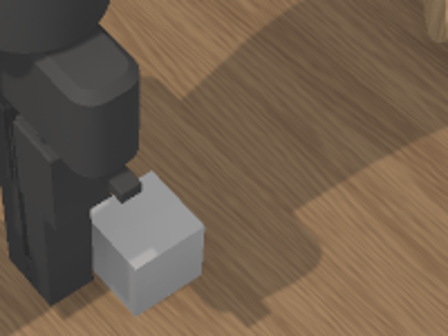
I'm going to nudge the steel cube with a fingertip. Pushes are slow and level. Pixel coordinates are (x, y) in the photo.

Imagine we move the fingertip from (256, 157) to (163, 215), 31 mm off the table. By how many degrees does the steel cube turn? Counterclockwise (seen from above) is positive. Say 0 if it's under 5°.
0
